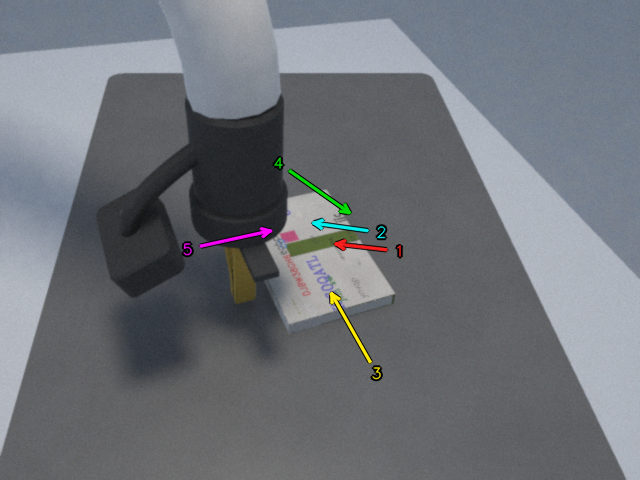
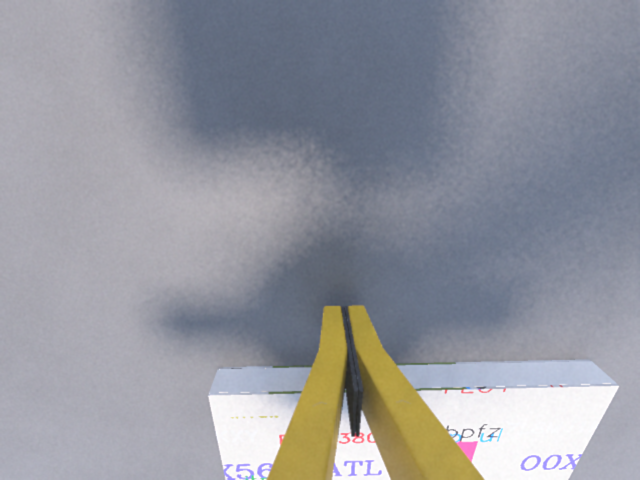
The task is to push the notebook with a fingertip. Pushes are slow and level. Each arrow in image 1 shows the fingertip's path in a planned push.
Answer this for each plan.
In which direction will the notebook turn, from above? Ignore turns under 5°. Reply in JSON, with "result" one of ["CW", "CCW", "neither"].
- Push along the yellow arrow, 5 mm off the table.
{"result": "neither"}
